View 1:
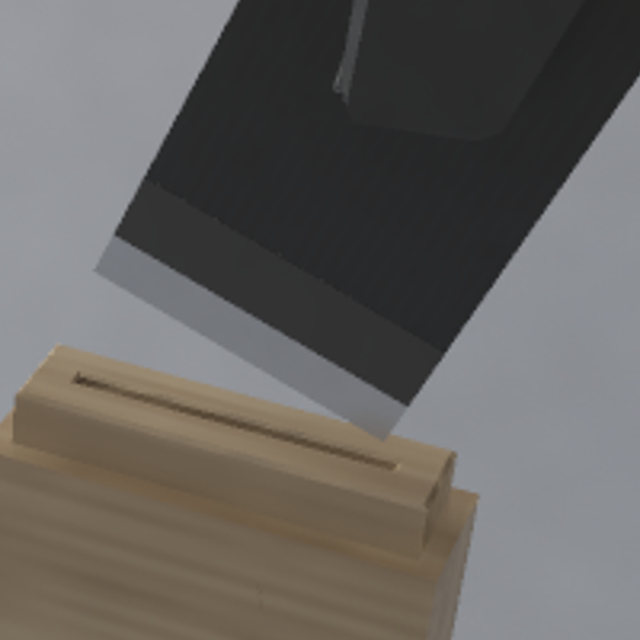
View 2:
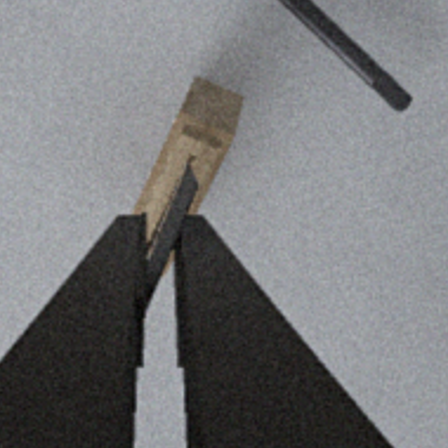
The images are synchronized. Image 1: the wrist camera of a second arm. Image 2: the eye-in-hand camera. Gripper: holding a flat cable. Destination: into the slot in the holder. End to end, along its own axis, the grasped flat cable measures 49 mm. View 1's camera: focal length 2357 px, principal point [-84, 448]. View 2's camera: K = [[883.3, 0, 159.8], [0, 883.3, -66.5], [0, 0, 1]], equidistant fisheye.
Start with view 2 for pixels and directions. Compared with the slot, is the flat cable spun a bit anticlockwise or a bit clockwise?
anticlockwise
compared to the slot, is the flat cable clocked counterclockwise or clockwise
counterclockwise
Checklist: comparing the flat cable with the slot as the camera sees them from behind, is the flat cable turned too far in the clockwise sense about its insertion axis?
No
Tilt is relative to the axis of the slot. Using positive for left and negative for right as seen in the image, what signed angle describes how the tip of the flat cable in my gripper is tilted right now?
2.8°
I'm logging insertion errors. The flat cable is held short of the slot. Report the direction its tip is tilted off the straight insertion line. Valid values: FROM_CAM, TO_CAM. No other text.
FROM_CAM
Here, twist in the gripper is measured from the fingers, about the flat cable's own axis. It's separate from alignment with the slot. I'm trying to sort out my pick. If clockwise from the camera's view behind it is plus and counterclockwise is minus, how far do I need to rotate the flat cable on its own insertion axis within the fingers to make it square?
-21.8°
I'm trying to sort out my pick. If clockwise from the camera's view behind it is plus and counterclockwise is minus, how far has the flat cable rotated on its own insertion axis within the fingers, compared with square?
21.8°
